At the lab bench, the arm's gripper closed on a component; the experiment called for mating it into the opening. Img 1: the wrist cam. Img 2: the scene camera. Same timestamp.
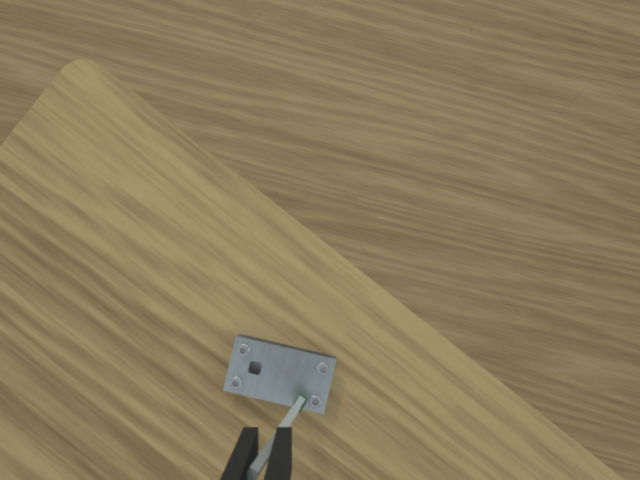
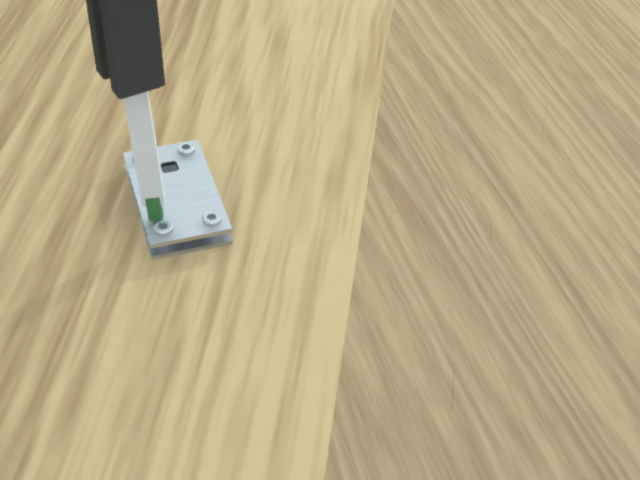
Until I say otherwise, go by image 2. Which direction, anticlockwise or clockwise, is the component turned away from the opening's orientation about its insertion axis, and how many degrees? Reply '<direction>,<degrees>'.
clockwise,14
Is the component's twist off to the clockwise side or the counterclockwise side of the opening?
clockwise
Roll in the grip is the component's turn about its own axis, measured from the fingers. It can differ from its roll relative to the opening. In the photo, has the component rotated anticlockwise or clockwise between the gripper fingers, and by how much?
It has rotated 28° clockwise between the fingers.
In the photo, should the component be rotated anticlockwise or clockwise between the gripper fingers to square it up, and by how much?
It should be rotated 28° anticlockwise between the fingers.
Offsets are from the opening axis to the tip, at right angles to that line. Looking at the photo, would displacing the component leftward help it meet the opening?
No
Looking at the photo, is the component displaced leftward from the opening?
Yes
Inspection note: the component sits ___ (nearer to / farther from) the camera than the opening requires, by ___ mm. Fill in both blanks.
Nearer to, 26.6 mm
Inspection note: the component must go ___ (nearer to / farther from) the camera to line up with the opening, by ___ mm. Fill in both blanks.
Farther from, 26.6 mm
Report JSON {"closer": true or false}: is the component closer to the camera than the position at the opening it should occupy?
{"closer": true}
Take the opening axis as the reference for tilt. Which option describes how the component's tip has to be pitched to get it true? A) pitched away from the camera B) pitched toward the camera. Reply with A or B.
A
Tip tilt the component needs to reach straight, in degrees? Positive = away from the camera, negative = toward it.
+10°
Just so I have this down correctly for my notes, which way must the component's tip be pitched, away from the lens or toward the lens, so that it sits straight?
Away
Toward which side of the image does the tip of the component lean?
Right
